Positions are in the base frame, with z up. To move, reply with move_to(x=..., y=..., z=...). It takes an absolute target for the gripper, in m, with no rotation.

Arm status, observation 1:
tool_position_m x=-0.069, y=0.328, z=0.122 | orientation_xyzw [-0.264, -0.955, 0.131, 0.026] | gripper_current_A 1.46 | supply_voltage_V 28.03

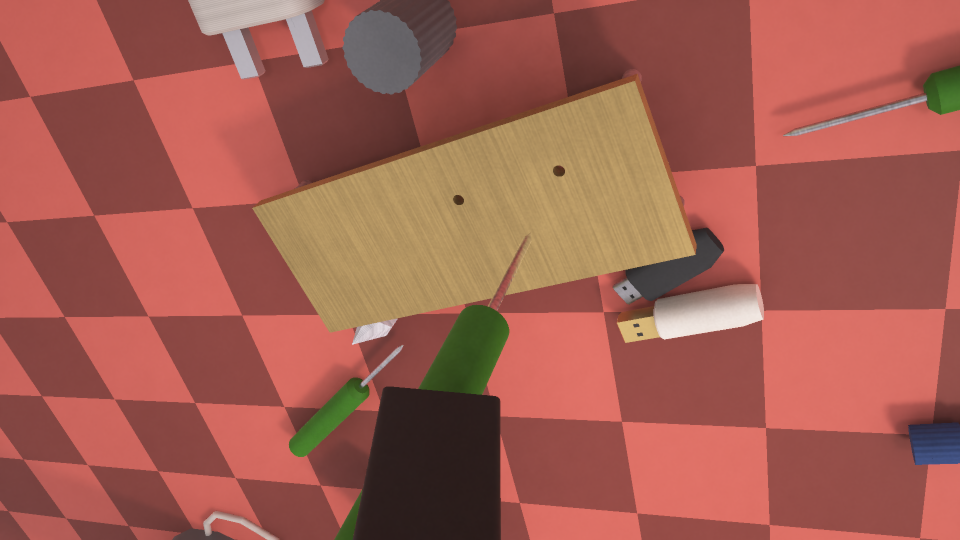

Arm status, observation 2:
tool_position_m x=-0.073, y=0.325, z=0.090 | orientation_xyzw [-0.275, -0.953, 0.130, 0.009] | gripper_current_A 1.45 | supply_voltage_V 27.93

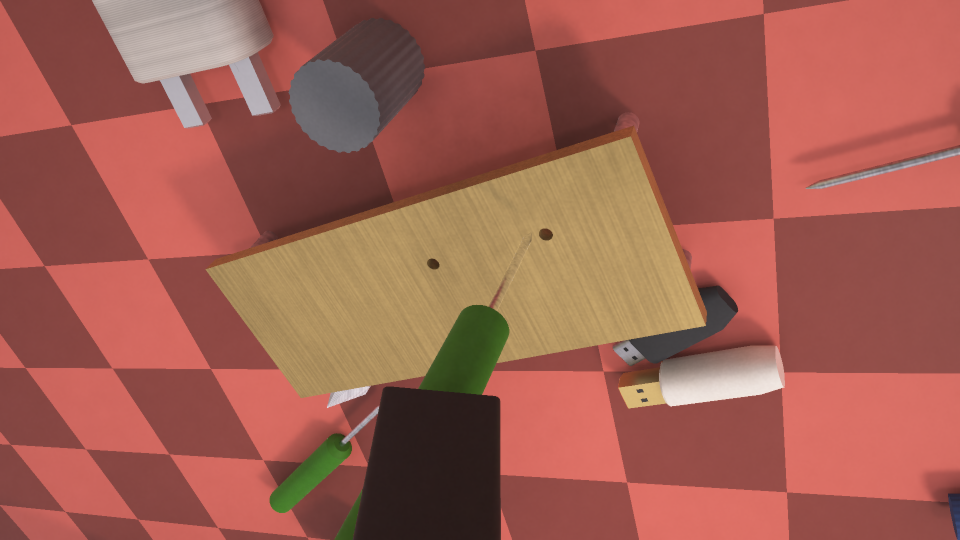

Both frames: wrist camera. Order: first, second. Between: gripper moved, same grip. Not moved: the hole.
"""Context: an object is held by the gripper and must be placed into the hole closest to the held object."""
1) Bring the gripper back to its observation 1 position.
move_to(x=-0.069, y=0.328, z=0.122)
